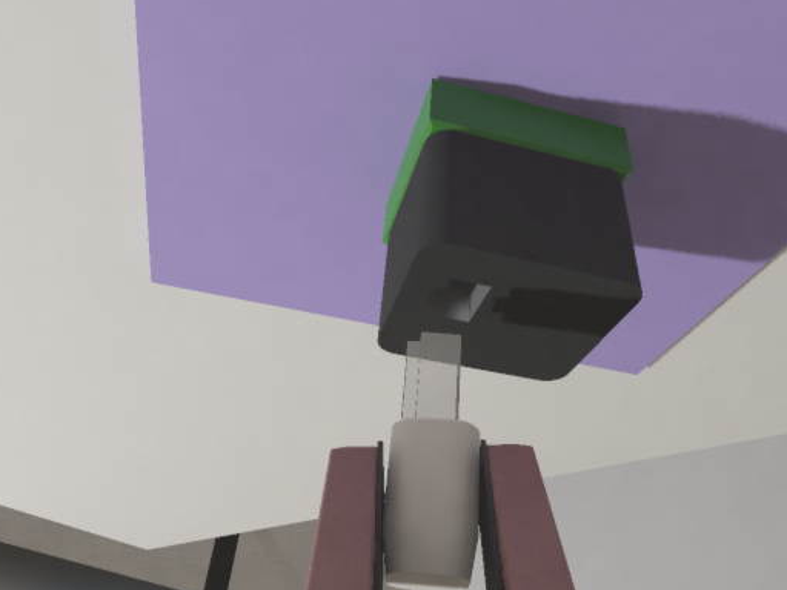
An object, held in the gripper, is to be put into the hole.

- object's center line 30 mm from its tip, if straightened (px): [432, 534]
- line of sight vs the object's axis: 63 degrees
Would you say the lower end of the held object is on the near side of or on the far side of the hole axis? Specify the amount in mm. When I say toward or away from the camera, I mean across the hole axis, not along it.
near side, 1.1 mm
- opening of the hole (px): [460, 301]
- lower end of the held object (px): [439, 348]
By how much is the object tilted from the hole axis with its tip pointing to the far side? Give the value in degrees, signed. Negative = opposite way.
-2
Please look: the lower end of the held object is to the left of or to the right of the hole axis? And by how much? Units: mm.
left, 3.4 mm
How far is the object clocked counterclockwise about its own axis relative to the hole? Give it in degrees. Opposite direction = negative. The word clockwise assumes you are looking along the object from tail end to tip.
15
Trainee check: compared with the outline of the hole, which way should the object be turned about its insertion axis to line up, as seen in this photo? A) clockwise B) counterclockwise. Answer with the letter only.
A
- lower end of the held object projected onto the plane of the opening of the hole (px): [441, 297]
